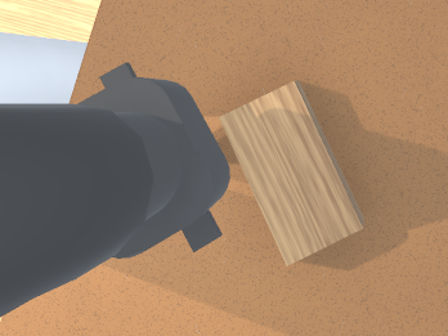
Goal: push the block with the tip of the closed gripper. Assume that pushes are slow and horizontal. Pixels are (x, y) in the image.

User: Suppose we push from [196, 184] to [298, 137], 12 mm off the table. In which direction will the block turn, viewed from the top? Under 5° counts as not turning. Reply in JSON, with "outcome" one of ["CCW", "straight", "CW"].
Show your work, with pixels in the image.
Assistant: In the image, it goes mostly right.
The center of mass is at [293, 168].
The push's line passes above the center of mass.
Pushing right, above the center of mass, turns it clockwise.
Answer: {"outcome": "CW"}
